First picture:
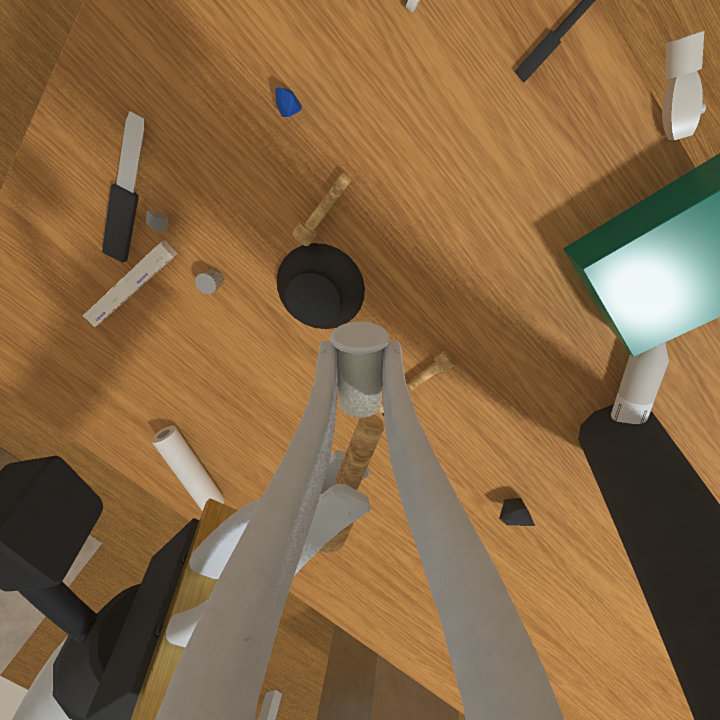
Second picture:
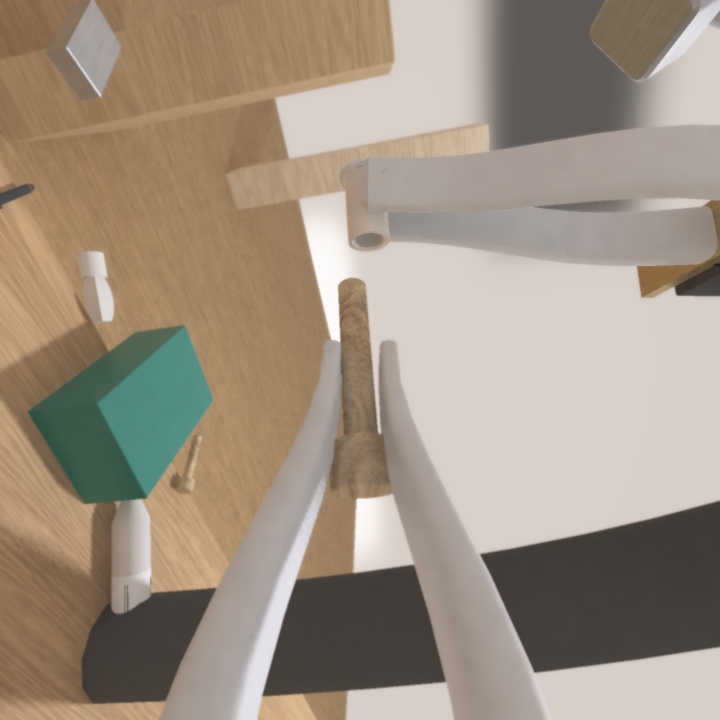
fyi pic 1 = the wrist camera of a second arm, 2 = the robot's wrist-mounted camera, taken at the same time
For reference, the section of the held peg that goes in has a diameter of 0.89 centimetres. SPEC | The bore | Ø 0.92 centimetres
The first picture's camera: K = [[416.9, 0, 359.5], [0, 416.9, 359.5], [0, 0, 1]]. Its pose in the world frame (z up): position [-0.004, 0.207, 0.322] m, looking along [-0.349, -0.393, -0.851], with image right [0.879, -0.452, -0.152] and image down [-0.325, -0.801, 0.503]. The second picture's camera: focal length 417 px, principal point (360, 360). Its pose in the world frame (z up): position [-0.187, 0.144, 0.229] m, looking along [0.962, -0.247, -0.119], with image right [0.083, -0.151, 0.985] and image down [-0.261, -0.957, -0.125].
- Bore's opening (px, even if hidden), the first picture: (359, 403)
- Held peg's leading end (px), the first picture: (372, 420)
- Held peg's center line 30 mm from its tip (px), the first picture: (348, 480)
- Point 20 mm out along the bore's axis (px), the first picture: (359, 451)
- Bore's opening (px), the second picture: (369, 241)
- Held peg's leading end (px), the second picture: (351, 284)
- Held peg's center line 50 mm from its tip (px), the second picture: (361, 437)
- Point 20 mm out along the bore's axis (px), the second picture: (373, 302)
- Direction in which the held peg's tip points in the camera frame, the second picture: [-0.06, -0.87, 0.49]
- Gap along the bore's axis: 12 mm
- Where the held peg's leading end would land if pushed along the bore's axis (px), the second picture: (349, 249)
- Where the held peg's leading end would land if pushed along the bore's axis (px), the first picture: (373, 391)
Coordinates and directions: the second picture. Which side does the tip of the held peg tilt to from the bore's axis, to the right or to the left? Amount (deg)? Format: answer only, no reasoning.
Left, 1°
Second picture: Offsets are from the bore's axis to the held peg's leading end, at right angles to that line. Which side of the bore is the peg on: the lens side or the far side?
the far side
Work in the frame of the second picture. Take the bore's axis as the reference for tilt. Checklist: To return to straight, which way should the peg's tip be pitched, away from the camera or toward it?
The tip should be pitched 17° toward the camera.
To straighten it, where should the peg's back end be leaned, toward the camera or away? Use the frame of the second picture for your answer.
It should be leaned away from the camera.
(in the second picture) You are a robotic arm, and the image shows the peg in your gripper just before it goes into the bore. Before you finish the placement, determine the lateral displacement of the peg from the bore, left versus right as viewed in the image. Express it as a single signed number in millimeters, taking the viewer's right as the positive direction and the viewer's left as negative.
-6 mm
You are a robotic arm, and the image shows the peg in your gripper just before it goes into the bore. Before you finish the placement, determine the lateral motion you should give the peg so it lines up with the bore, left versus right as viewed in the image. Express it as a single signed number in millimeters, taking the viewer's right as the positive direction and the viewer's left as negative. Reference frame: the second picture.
+6 mm
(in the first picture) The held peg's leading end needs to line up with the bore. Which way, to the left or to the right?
Left
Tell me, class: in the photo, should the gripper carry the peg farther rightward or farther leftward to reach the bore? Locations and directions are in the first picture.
It should carry it farther leftward.
